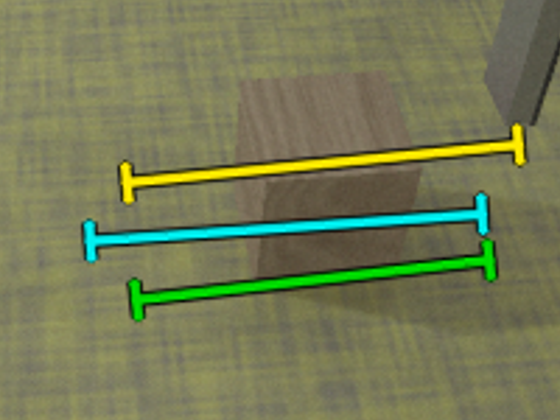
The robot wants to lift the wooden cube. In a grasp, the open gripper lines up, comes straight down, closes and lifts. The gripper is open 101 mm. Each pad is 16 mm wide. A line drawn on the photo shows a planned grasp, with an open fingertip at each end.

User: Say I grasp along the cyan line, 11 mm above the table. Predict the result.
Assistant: It's held firmly, and lifts cleanly.
